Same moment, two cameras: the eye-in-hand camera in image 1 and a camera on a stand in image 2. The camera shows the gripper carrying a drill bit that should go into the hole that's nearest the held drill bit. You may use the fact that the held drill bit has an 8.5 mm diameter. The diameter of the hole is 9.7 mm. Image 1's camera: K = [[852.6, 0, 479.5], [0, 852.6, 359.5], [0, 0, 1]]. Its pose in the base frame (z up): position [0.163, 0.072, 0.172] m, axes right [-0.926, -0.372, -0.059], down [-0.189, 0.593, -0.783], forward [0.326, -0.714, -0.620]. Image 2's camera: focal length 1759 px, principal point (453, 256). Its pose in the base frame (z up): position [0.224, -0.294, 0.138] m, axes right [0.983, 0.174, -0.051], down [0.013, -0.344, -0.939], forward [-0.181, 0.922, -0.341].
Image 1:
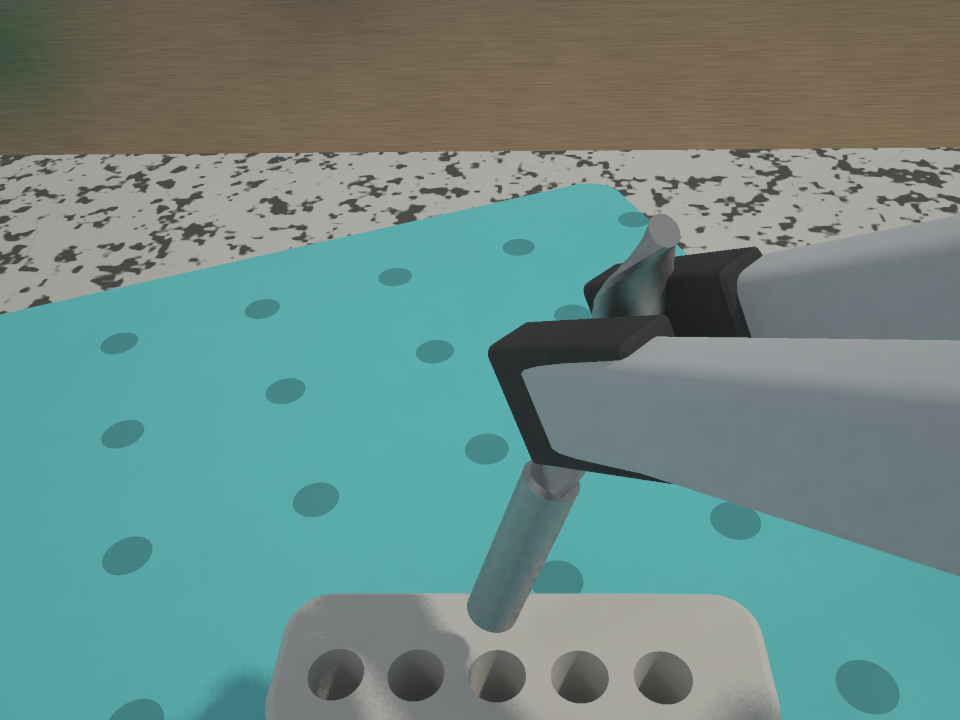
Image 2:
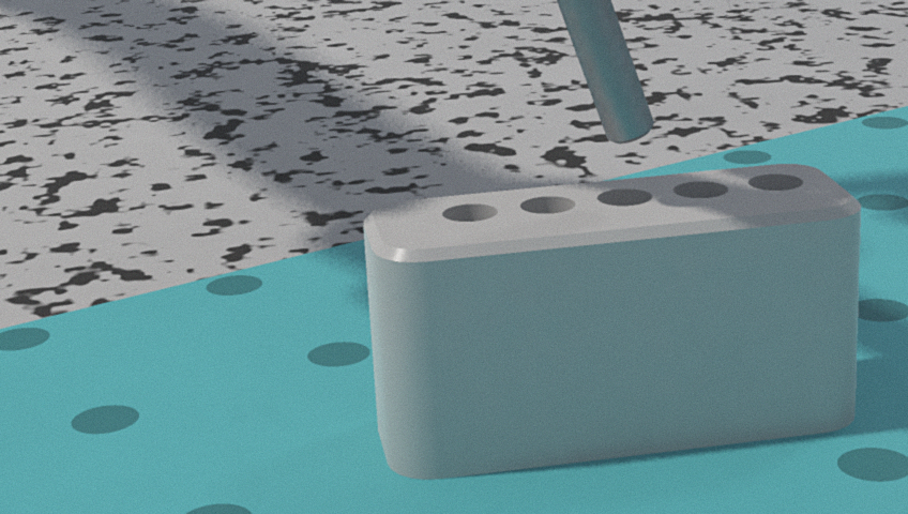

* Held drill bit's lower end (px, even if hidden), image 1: (490, 613)
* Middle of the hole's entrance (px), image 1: (497, 675)
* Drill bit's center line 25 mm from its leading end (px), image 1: (536, 511)
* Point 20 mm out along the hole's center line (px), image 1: (491, 603)
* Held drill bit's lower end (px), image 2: (632, 134)
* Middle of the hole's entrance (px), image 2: (624, 197)
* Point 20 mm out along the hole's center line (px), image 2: (622, 86)
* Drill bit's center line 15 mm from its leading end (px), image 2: (603, 55)
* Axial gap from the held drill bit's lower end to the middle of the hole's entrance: 12 mm
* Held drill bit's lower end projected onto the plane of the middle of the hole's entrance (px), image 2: (633, 203)
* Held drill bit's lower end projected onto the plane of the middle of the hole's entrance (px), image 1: (494, 656)
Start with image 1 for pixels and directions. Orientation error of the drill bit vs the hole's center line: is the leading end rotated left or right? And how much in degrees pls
18° left
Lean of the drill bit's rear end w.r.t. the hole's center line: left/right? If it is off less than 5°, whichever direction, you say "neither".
Right
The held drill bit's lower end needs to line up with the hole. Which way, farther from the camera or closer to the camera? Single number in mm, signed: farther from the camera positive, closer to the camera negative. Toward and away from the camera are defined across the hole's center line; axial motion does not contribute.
-4
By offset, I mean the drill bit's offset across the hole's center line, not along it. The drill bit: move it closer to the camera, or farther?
Closer
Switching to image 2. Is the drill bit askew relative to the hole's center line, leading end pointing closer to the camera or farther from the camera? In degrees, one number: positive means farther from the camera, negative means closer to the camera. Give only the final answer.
6
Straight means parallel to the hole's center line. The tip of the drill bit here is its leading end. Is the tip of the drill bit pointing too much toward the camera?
No
